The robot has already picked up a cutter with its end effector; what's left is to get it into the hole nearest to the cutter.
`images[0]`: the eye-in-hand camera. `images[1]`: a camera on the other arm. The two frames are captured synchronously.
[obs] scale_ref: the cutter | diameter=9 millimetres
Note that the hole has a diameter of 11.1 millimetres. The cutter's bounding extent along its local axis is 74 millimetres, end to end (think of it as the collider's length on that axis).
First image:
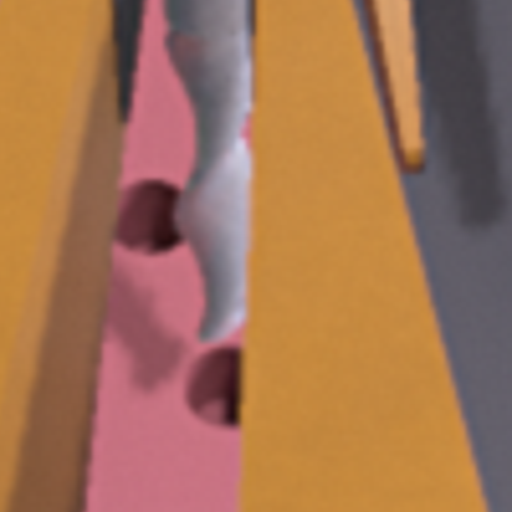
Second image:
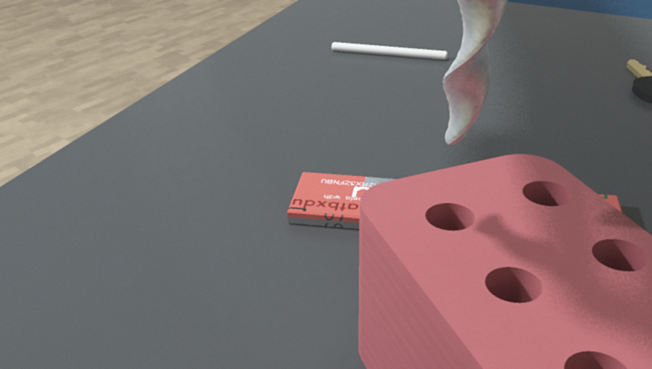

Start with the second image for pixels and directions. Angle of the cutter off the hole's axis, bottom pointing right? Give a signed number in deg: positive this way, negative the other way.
-3
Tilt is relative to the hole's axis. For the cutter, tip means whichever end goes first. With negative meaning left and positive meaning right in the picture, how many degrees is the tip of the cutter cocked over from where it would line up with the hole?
-3°
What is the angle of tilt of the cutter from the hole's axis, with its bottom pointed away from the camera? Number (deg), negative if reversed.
+21
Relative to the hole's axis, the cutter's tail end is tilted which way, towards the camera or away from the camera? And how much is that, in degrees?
towards, 21°
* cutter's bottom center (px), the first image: x=223, y=317
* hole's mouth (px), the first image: x=229, y=386
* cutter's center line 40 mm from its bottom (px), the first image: x=211, y=25
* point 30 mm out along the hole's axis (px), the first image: x=221, y=289
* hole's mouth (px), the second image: x=450, y=216
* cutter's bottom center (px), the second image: x=457, y=130
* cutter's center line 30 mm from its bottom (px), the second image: x=477, y=18
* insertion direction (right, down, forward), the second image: [0.02, 0.85, 0.53]
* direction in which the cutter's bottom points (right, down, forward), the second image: [0.03, 0.60, 0.80]
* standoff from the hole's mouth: 22 mm
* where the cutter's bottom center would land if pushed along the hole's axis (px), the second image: x=450, y=216
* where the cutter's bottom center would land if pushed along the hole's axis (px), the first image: x=229, y=386
